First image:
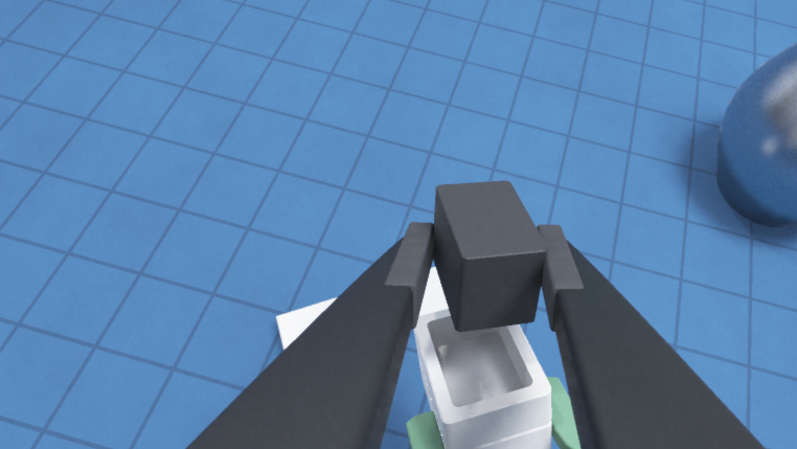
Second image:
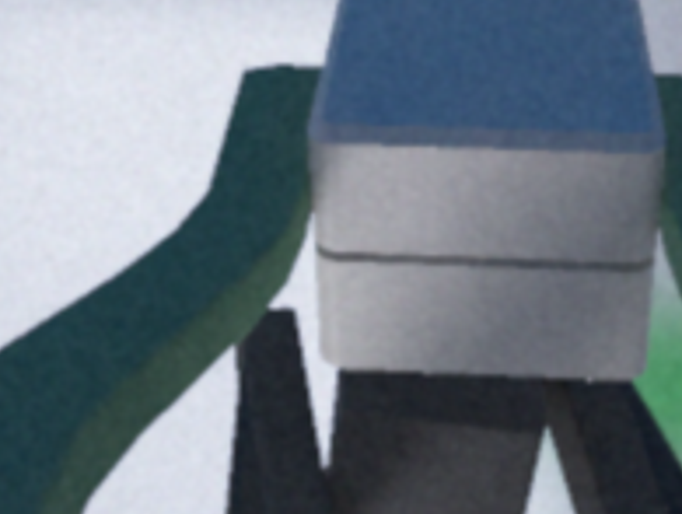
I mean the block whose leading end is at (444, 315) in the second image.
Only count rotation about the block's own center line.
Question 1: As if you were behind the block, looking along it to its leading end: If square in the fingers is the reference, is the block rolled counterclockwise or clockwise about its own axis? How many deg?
counterclockwise, 16.0°
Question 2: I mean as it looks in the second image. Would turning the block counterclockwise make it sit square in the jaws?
yes
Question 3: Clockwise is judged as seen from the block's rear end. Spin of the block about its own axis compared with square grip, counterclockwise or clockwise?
counterclockwise
